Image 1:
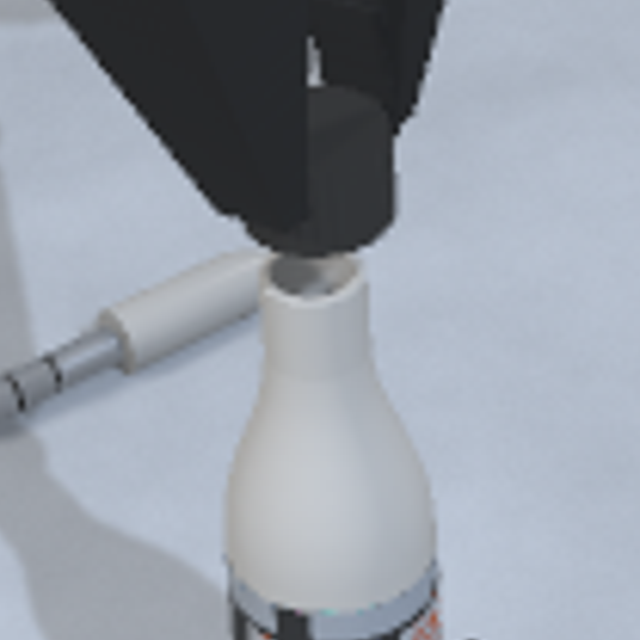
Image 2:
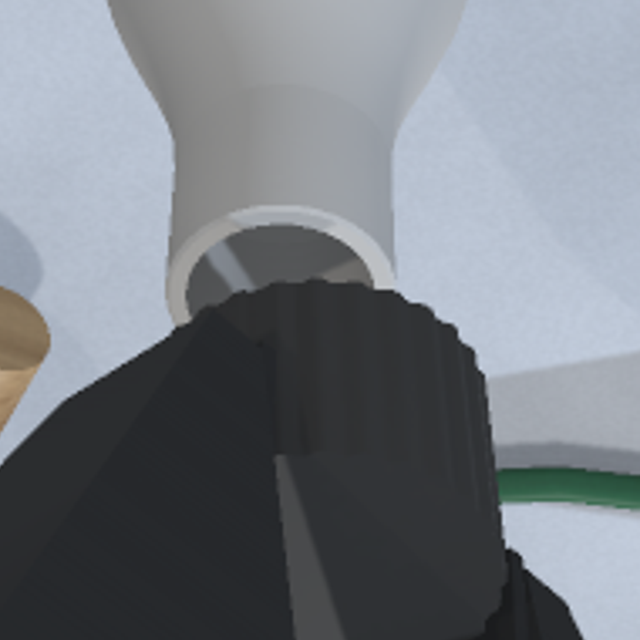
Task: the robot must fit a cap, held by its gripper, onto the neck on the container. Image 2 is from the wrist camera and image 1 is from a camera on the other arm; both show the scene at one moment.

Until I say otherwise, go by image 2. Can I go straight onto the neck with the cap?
No. Move the cap 1.7 mm to the left and 0.8 mm further from the camera. Then guide it straight on.

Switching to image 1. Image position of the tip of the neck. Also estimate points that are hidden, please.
[312, 271]

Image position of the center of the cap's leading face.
[318, 210]

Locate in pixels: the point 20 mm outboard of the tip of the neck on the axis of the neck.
[301, 123]

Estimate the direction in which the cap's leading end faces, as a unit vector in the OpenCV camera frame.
[0.11, 0.90, 0.42]

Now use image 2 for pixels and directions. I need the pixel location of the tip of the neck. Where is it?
[280, 296]

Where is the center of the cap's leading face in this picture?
[312, 406]

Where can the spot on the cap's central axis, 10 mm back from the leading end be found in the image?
[317, 561]

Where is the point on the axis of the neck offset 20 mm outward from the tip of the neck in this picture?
[275, 582]

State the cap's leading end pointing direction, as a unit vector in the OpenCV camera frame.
[-0.05, -0.57, 0.82]

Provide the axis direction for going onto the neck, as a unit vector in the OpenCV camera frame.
[-0.02, -0.54, 0.84]

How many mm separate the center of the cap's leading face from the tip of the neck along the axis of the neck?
9.1 mm

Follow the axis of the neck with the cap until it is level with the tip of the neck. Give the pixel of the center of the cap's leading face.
[312, 285]

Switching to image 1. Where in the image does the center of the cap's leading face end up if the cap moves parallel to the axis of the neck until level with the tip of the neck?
[323, 277]

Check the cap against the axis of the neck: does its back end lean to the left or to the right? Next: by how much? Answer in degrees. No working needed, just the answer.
Left, 1 degree
